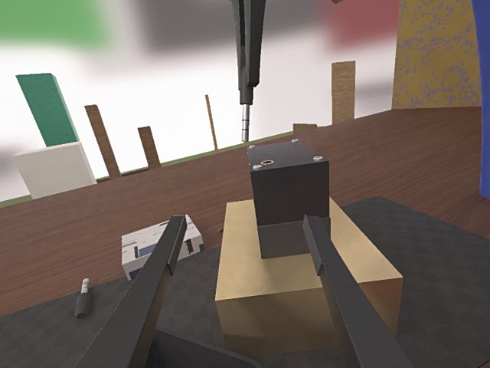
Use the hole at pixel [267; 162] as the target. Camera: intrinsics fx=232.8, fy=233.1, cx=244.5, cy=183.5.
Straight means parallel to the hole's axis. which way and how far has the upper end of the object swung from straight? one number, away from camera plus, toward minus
+15°
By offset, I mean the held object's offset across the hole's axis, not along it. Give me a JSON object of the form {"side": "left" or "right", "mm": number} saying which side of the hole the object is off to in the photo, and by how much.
{"side": "left", "mm": 15.3}
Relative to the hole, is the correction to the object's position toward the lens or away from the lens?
Toward the lens
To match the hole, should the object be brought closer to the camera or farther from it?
Closer
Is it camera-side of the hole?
No.
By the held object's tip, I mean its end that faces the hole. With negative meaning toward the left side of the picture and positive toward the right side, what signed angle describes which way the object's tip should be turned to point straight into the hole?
+9°
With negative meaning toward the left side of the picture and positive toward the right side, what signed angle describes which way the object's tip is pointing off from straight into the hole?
-9°
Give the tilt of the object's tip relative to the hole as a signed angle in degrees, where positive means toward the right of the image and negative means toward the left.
-9°
